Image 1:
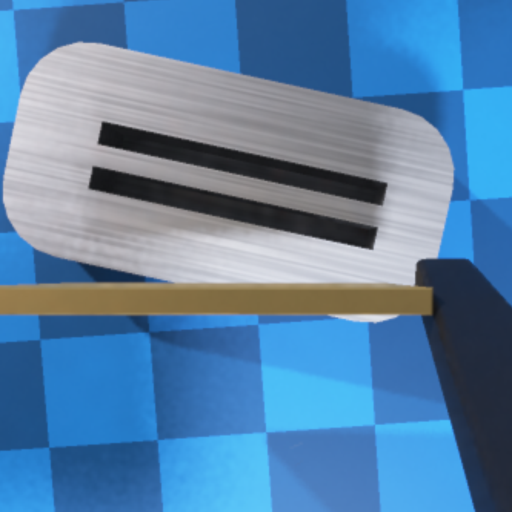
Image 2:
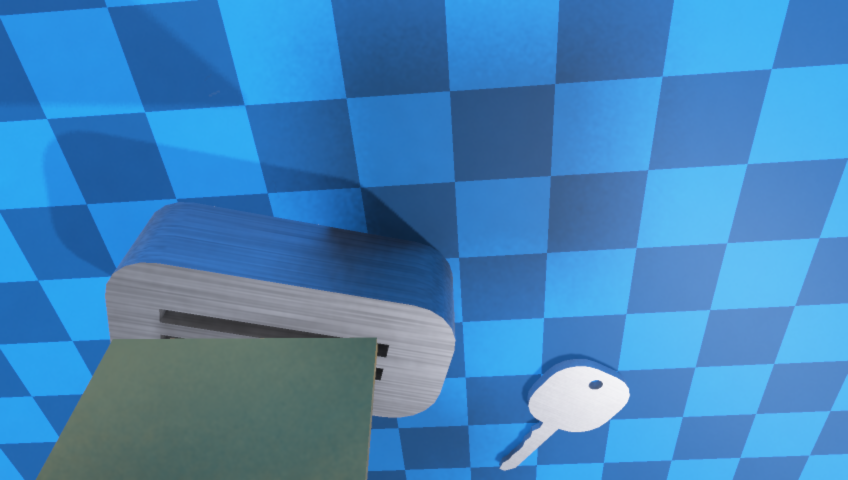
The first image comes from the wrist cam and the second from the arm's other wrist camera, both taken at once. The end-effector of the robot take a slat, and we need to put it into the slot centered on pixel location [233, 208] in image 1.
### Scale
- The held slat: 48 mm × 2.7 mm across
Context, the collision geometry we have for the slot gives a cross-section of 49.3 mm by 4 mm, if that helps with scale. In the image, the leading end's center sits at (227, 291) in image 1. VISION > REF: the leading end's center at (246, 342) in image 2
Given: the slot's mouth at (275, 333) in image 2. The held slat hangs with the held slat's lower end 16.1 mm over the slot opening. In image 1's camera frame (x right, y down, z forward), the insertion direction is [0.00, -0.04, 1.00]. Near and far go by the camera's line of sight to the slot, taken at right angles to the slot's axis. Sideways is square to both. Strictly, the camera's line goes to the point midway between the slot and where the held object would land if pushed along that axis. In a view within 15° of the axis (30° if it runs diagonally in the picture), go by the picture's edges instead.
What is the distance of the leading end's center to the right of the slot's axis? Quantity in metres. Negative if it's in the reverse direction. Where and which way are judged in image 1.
0.0001
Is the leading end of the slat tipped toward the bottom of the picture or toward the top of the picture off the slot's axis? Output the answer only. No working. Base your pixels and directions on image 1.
Down
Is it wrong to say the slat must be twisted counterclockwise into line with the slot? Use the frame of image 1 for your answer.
Yes
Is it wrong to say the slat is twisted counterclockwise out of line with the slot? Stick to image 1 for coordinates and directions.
No
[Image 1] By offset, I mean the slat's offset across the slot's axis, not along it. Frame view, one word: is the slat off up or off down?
down
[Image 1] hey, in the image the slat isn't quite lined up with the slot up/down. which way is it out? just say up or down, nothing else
down
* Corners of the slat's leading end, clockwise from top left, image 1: (71, 282), (385, 282), (385, 300), (71, 300)
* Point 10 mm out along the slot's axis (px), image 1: (229, 205)
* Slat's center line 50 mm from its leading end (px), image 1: (188, 300)
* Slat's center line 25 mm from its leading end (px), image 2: (208, 464)
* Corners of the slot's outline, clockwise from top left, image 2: (159, 308), (389, 345), (386, 357), (159, 322)
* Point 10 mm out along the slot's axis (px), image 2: (265, 368)
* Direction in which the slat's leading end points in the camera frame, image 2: [0.00, -0.60, 0.80]
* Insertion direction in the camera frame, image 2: [0.01, -0.58, 0.82]
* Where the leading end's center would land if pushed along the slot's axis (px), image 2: (265, 286)
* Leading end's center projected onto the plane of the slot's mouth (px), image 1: (234, 286)
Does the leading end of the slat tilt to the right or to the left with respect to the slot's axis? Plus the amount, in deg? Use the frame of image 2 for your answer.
Left, 1°
